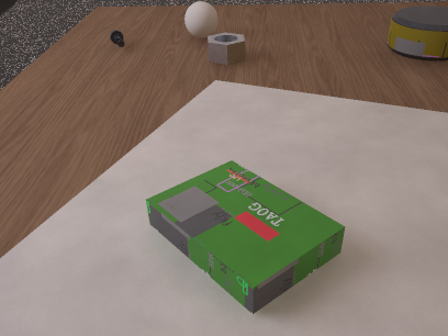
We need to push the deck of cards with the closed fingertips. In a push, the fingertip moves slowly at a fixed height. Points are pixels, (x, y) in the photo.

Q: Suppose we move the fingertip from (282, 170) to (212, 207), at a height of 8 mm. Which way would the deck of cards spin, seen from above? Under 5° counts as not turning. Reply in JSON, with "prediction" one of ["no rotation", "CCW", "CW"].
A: {"prediction": "CCW"}
